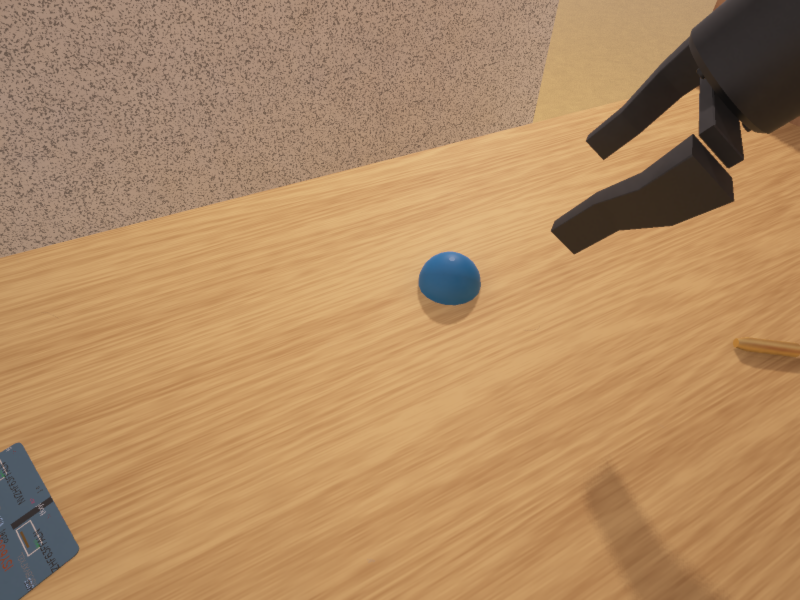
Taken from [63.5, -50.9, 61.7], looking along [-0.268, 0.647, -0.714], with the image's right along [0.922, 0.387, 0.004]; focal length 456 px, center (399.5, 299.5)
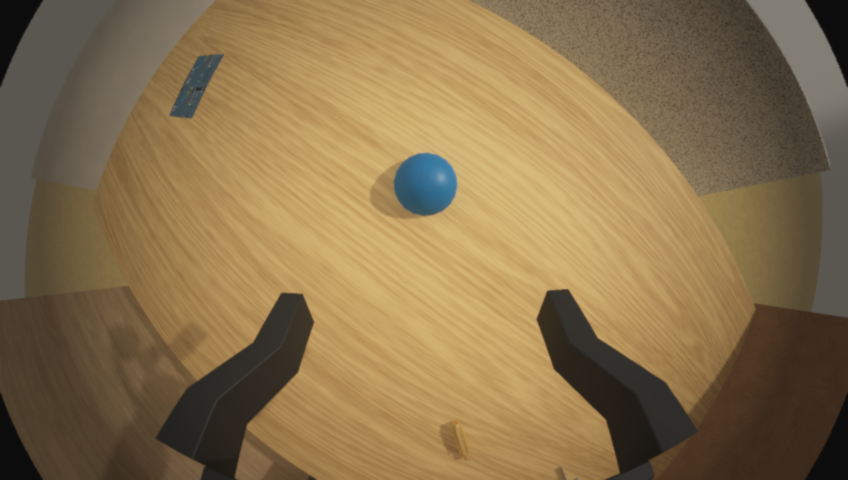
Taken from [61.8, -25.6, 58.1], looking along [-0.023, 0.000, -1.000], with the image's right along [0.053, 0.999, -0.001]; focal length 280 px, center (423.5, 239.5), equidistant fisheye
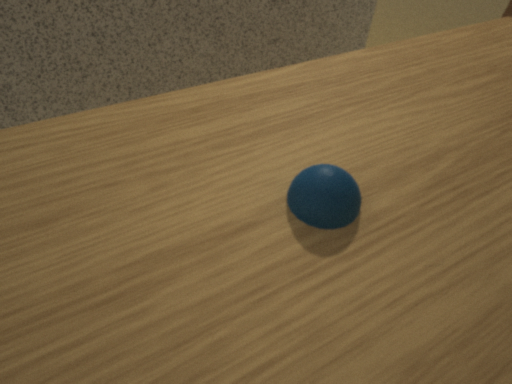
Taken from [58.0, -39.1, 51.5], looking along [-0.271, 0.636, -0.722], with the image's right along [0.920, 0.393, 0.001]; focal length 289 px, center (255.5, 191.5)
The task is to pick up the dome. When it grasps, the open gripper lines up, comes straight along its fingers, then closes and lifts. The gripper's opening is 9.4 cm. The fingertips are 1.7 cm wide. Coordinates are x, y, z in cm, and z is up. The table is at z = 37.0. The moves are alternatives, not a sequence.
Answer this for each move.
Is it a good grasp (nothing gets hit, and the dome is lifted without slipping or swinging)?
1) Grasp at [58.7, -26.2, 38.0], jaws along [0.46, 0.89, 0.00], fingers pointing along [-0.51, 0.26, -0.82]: No.
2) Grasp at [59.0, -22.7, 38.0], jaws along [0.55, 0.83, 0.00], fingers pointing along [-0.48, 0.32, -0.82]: No.
